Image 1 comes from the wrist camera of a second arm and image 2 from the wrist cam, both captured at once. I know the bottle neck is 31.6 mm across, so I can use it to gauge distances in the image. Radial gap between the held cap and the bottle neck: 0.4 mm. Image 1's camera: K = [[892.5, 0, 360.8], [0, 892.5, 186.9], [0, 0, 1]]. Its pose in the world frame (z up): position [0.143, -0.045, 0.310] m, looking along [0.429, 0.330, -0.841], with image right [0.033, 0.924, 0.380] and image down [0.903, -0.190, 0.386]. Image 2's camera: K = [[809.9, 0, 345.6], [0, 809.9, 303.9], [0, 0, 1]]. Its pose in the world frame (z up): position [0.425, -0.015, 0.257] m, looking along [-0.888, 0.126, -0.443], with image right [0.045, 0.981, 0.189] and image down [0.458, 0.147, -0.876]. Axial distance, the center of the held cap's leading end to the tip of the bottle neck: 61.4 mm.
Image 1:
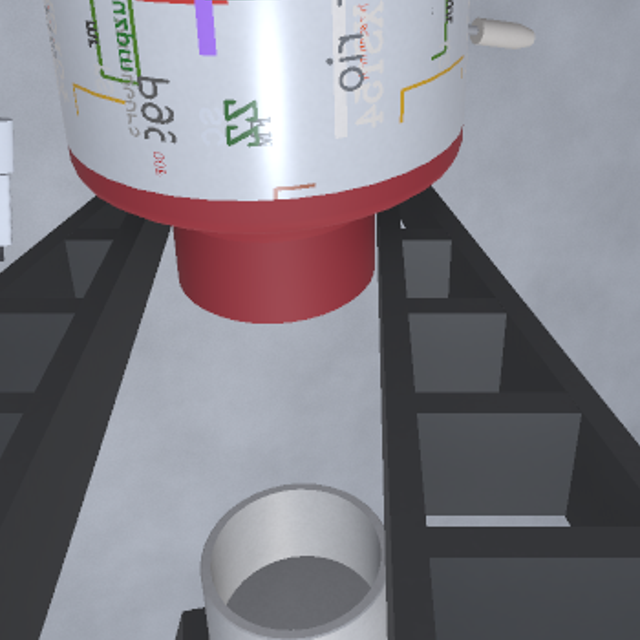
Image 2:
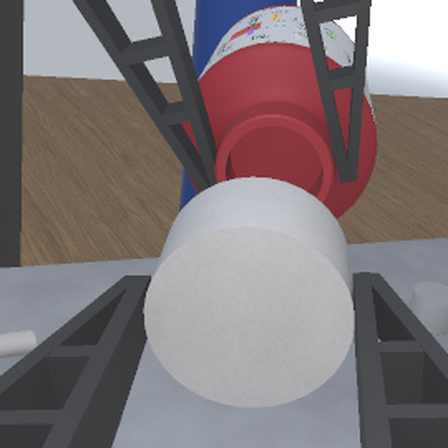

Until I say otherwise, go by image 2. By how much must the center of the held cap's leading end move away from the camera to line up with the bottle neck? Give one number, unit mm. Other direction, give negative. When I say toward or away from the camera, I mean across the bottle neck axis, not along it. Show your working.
Image 2: leading end at (257, 263), bottle neck at (274, 173)
Image 1: leading end at (296, 554), bottle neck at (277, 269)
Let g be the gap along the axis, d the offset away from image 2's camera, and s the offset to the right in image 2
s ≈ -0.5 mm
In image 2 it looks 17.8 mm out along the axis: 0.34 g + 0.94 d = 17.8
In image 1 it looks 54.0 mm out along the axis: 0.85 g - 0.5 d - 0.14 s = 54.0
Solving: g = 61.5 mm, d = -3.3 mm
=> 3.3
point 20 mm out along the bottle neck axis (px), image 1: (283, 368)
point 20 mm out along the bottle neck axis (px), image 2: (270, 201)
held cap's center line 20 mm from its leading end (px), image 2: (251, 314)
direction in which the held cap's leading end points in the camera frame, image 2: [-0.04, -0.49, 0.87]
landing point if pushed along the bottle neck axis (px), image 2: (274, 162)
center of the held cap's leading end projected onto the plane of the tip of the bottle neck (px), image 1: (280, 279)
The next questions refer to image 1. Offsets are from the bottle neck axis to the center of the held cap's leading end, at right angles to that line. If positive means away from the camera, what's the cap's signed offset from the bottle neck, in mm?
-3.1 mm
